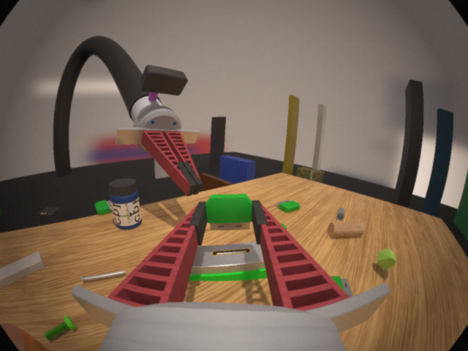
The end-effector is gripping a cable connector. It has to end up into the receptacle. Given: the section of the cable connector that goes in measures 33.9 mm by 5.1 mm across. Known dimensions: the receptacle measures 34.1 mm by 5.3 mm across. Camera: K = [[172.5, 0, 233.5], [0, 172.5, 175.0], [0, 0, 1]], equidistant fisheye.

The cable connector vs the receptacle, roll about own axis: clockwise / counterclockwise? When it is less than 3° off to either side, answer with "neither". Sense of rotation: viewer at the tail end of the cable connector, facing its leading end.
Clockwise

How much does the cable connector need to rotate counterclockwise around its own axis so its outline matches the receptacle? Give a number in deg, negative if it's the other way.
6

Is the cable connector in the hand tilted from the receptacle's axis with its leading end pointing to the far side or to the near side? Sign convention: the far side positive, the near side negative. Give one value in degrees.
0

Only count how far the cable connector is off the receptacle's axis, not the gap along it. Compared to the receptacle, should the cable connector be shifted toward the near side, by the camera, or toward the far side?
Toward the near side, 2.2 mm.

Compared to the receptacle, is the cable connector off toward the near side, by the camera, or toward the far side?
Toward the far side, 2.2 mm.

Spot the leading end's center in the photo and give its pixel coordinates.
(230, 228)

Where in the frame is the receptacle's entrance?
(231, 252)

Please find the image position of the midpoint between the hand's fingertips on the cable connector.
(229, 210)

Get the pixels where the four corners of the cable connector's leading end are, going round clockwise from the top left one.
(210, 227), (249, 226), (250, 229), (210, 230)

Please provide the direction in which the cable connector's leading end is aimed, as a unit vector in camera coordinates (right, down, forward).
[0.03, 0.96, 0.26]

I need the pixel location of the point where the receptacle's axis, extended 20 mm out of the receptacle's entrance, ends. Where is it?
(230, 234)

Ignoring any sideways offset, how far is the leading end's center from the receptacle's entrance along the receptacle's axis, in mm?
24.9 mm

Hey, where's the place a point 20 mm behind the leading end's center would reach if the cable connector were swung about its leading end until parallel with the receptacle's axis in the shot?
(229, 208)
